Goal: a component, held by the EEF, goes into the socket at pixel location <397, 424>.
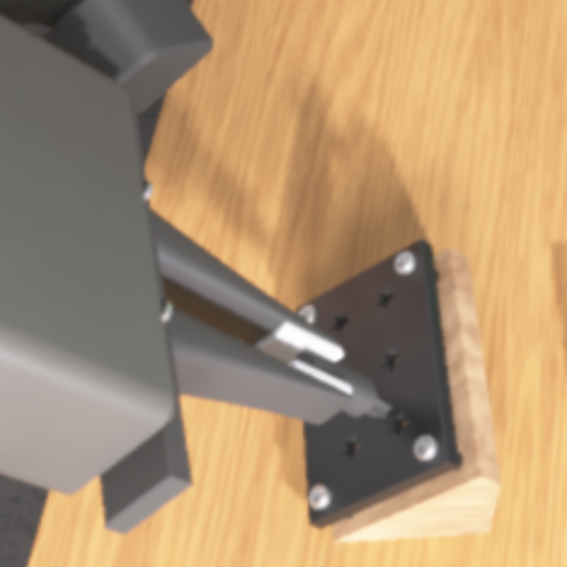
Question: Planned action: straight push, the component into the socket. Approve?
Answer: No. Swing the component's rear end 3.3 deg down in the image and 9.2 deg away from the camera, pivoting on its leading end. Roll it 9.9 deg clockwise, as seen from its rear end. Move the component 1.8 mm down in the image and 6.4 mm towards the camera. Then push it straight in.
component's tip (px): (382, 409)
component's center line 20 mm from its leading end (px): (339, 384)
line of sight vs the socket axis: 45.6 deg
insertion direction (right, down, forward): [0.66, 0.40, 0.64]
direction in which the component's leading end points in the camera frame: [0.53, 0.42, 0.74]
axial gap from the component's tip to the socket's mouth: 0.6 mm
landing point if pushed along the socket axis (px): (384, 410)
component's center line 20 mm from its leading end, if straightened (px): (329, 385)
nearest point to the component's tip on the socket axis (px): (395, 423)
